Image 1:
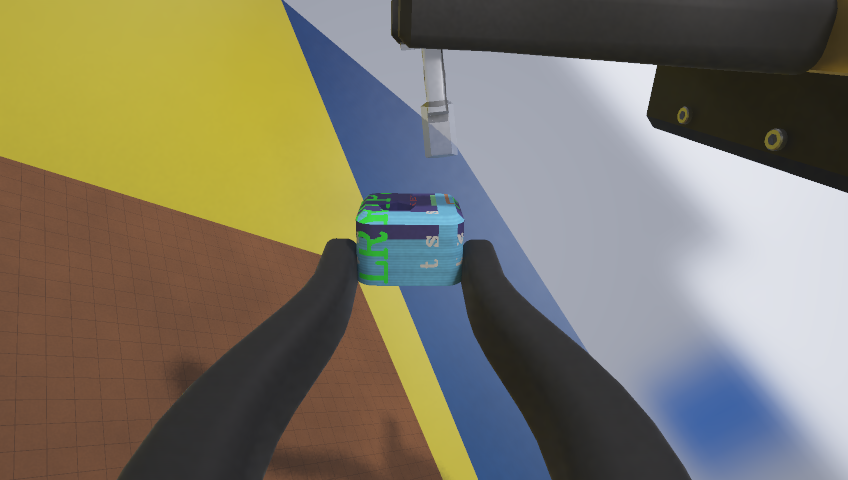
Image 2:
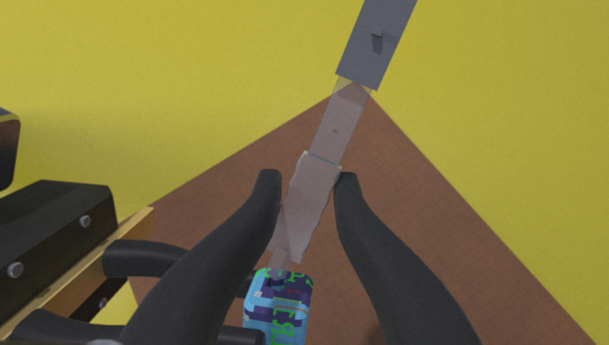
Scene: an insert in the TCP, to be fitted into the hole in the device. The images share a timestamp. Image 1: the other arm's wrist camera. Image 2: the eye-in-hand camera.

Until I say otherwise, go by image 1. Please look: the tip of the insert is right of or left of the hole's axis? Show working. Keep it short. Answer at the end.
Leading end at (441, 156), hole at (397, 205)
Gap along the axis ≈ 11.5 mm
Pushed straight in, it lands at (440, 205)
Its miss has a component of 43.1 px right
Scale that way ≈ 4.31 px/mm
Offset = 43.1 / 4.31 = 10.0 mm
Answer: right

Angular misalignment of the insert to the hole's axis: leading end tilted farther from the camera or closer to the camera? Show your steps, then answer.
If it were straight, the insert would be seen about 80° from end-on
It's seen about 95° from end-on
Its back end leans 95 - 80 = 15° farther from the camera, so its leading end points closer to the camera
Answer: closer

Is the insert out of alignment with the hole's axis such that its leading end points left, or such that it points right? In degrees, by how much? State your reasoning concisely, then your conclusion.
Leading end at (441, 156)
10 mm back along its center line: (437, 111)
If it were straight, that would be at (442, 110)
The difference has a component of 5.0 px left
At about 4.53 px/mm, that's 5.0 / 4.53 = 1.1 mm
Its back end leans asin(1.1 / 10) = 6° that way, so its leading end points right
Answer: 6 degrees right

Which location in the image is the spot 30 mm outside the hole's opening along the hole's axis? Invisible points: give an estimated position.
(396, 68)

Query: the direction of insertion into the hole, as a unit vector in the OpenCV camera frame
[-0.02, 0.94, 0.33]

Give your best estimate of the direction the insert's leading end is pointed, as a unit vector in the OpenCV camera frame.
[0.10, 0.99, 0.07]

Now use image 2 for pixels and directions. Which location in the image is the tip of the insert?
(274, 273)

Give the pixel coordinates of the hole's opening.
(276, 282)

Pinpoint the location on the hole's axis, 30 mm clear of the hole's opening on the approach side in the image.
(283, 212)

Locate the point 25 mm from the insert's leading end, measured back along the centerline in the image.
(301, 210)

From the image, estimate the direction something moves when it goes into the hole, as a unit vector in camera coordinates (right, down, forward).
[-0.10, 0.92, 0.37]

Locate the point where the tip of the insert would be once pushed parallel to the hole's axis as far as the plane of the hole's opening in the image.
(271, 300)

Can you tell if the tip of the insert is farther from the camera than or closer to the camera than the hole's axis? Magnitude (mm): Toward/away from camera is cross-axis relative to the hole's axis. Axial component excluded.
9.9 mm closer

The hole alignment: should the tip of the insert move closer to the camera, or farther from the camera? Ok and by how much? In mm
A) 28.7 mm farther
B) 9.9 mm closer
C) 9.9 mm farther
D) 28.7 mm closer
C
